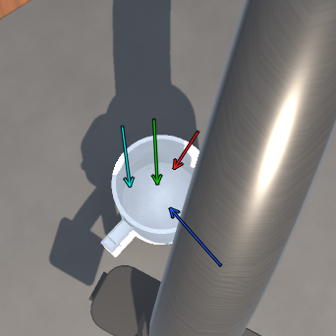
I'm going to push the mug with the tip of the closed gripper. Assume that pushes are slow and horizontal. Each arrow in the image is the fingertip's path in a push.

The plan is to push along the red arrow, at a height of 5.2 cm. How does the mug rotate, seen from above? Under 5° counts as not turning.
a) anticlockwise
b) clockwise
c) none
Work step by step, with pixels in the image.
The push goes from (197, 131) to (174, 168).
In the image, it goes mostly down.
The center of mass is at (157, 199).
The push's line passes through the center of mass.
Pushing down, through the center of mass, slides it with almost no turn.
Answer: c
